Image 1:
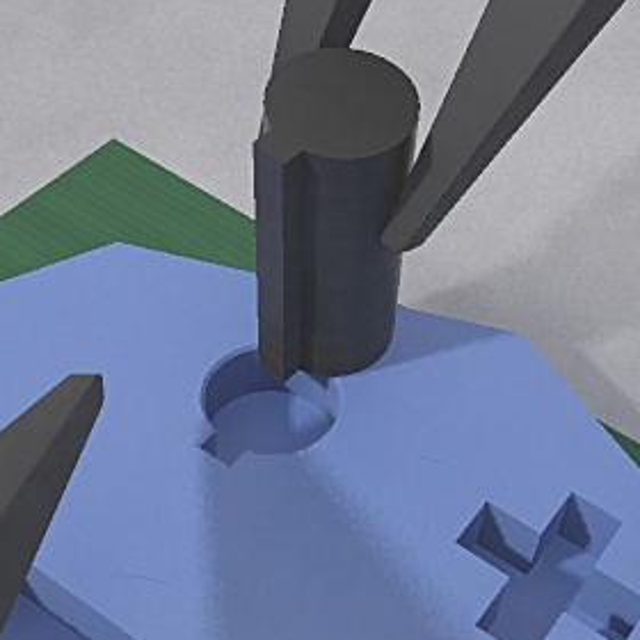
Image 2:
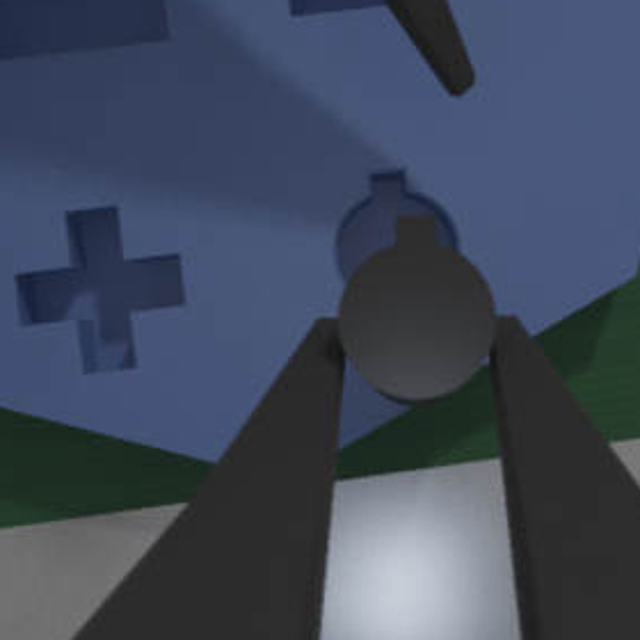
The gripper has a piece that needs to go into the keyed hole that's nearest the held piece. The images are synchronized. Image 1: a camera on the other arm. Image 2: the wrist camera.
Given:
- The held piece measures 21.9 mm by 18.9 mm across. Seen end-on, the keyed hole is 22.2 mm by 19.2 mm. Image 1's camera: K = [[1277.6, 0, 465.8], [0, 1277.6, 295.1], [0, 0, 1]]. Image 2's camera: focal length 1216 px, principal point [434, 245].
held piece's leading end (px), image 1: [331, 323]
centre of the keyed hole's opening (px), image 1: [272, 396]
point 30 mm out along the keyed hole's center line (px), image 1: [279, 249]
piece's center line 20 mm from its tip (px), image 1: [335, 239]
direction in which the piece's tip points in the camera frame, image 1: [-0.11, 0.60, 0.79]
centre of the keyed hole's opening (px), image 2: [397, 251]
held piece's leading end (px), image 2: [417, 346]
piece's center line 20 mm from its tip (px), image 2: [417, 336]
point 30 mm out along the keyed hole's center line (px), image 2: [403, 238]
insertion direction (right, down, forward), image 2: [-0.06, 0.06, 1.00]
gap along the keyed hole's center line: 1.4 mm
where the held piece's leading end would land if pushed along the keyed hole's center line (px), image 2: [417, 346]
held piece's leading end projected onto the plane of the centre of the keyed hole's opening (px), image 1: [330, 330]

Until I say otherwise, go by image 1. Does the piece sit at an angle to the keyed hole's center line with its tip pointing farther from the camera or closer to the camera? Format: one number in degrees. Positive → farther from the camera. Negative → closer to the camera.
6

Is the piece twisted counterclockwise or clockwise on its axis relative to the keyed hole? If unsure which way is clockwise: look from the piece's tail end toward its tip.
clockwise

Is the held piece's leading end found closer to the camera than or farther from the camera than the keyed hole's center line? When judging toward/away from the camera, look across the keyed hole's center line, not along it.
farther

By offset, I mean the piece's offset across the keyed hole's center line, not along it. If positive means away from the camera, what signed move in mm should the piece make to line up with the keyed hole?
-13.2 mm
